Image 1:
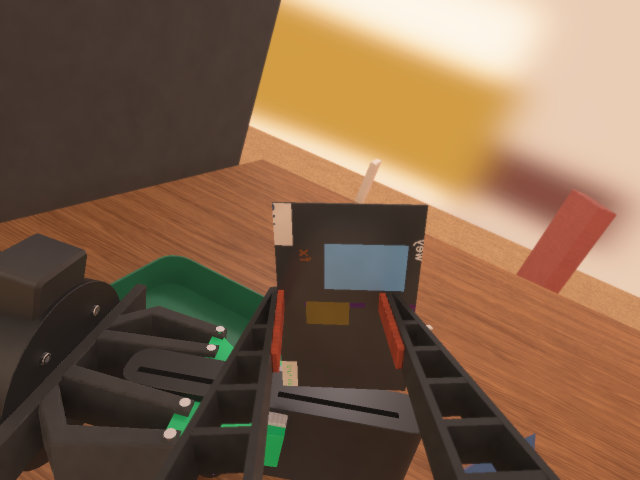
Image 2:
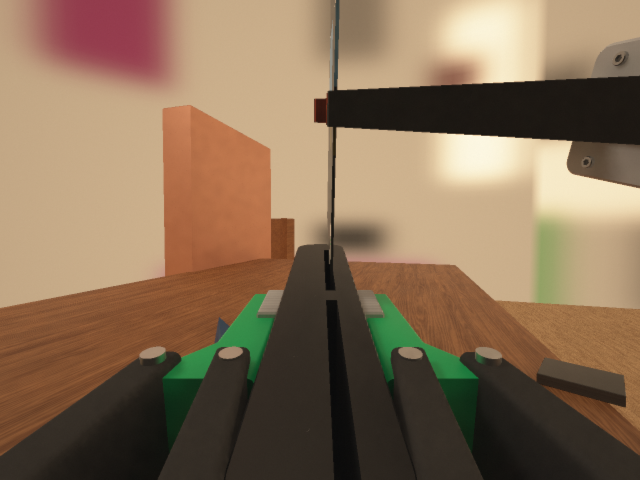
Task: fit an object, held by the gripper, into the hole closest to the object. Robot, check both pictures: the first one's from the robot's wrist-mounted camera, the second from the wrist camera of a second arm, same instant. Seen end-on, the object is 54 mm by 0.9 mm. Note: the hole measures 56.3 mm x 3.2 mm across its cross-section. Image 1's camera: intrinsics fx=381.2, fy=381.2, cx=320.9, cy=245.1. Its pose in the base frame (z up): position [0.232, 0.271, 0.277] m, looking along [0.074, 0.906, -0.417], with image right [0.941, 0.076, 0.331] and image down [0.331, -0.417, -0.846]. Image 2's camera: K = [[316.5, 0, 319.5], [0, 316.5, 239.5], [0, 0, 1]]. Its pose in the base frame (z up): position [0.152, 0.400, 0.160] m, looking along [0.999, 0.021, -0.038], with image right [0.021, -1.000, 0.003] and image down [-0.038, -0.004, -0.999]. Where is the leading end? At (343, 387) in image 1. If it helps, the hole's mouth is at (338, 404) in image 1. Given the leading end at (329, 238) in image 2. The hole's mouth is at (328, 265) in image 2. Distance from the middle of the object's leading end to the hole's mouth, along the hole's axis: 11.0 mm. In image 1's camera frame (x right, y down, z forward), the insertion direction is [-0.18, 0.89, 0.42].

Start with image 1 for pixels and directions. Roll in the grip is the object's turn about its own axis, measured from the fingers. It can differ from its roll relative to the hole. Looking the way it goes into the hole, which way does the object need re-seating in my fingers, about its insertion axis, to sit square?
Counterclockwise
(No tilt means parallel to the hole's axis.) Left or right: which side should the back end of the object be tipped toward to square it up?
Right
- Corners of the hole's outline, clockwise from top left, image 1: (278, 391), (398, 412), (399, 418), (277, 396)
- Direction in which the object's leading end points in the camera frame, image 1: [0.00, 0.90, 0.43]
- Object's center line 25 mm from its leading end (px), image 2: (330, 173)
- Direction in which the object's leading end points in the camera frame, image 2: [-0.01, 0.93, 0.37]
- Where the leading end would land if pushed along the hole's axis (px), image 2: (329, 265)
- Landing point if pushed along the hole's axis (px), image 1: (338, 405)
